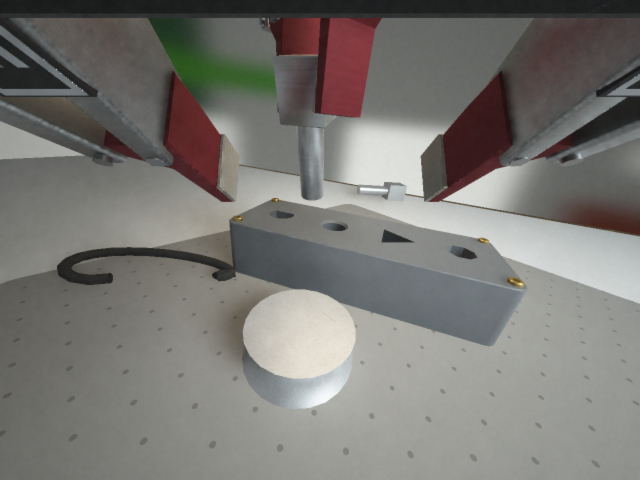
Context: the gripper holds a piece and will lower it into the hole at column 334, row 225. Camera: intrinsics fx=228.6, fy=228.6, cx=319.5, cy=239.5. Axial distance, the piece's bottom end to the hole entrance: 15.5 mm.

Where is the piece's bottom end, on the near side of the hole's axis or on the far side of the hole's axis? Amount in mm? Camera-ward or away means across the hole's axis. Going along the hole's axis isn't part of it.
13.5 mm to the far side

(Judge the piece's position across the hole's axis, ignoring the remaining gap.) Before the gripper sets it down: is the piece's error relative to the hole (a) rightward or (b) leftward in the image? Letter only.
b

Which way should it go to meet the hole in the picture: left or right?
Right

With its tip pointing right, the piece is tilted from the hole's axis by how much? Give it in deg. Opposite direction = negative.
5

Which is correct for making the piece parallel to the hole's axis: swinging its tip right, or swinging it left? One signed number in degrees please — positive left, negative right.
5

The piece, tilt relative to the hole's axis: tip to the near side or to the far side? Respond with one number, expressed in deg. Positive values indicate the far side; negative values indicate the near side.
15

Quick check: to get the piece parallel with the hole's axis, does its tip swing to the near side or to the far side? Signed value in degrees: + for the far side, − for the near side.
-15

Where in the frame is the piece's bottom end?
(312, 194)

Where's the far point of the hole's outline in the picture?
(334, 221)

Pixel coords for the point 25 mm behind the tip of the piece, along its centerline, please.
(311, 159)

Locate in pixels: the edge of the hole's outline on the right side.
(345, 226)

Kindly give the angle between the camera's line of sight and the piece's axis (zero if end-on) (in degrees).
61

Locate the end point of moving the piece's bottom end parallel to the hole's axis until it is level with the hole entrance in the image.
(310, 215)

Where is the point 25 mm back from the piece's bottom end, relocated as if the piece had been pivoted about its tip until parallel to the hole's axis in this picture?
(315, 156)
